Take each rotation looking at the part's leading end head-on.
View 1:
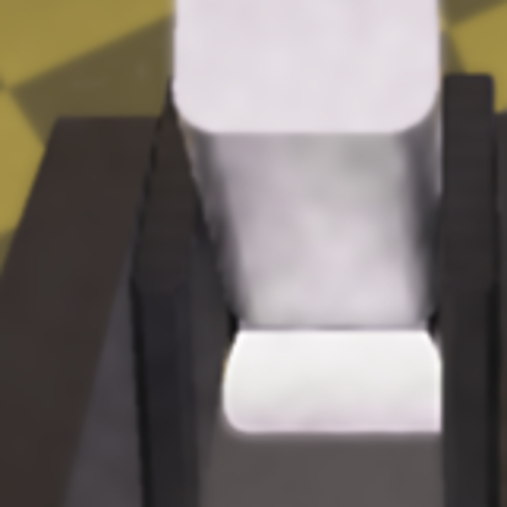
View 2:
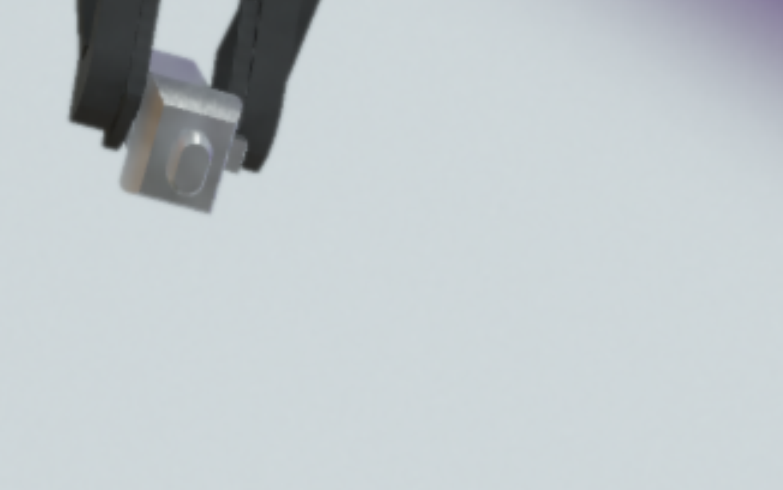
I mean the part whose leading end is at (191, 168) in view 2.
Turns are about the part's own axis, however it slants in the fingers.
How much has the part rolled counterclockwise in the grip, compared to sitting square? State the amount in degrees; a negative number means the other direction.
0
